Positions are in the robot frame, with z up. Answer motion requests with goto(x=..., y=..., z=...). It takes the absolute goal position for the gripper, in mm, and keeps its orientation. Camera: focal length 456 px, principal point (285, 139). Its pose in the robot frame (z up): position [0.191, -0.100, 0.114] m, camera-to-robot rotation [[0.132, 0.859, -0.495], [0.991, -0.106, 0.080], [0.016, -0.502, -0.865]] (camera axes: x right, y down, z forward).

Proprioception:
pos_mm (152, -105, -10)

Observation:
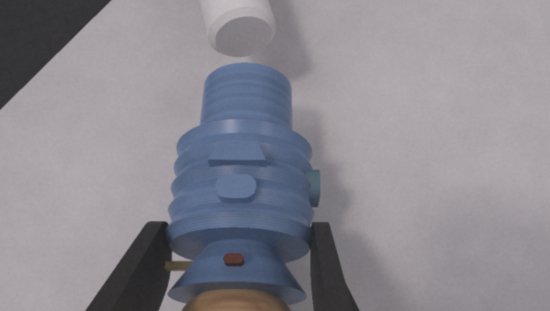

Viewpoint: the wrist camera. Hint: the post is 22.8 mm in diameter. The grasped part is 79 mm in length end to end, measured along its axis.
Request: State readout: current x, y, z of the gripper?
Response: (152, -105, -10)
